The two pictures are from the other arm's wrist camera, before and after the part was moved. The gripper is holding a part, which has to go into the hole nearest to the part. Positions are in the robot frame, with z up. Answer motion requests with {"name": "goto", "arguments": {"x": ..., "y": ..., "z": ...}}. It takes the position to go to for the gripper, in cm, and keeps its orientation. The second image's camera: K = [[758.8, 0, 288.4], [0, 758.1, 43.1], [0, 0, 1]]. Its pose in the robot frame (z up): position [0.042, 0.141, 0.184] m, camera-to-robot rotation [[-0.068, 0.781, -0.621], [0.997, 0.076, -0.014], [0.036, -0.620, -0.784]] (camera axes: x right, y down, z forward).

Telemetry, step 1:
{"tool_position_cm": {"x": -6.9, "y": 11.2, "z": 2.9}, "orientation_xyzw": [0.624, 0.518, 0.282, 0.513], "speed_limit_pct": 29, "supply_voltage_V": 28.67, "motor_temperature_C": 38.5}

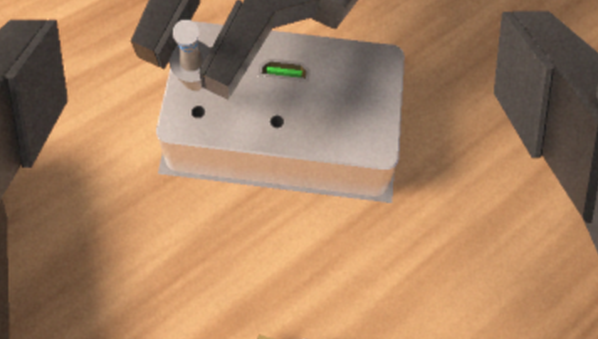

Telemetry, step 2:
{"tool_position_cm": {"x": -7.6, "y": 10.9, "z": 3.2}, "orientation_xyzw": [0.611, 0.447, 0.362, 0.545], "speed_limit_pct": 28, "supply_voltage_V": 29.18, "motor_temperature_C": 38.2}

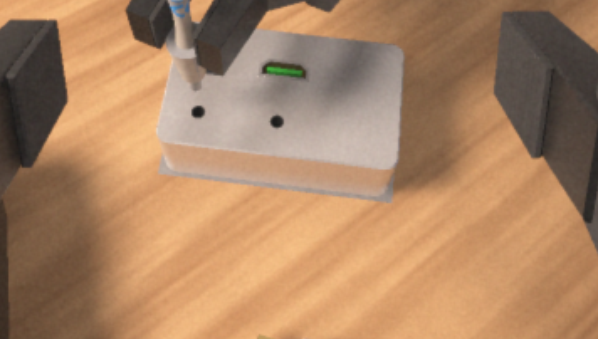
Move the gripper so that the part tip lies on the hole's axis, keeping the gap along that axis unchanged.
{"name": "goto", "arguments": {"x": -7.4, "y": 10.9, "z": 3.2}}
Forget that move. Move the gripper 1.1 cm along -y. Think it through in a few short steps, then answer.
Now at {"x": -7.6, "y": 10.9, "z": 3.2}
Move by {"x": 0.0, "y": -1.1, "z": 0.0}
x: -7.6 + 0.0 = -7.6
y: 10.9 - 1.1 = 9.8
z: 3.2 + 0.0 = 3.2
So: {"name": "goto", "arguments": {"x": -7.6, "y": 9.8, "z": 3.2}}
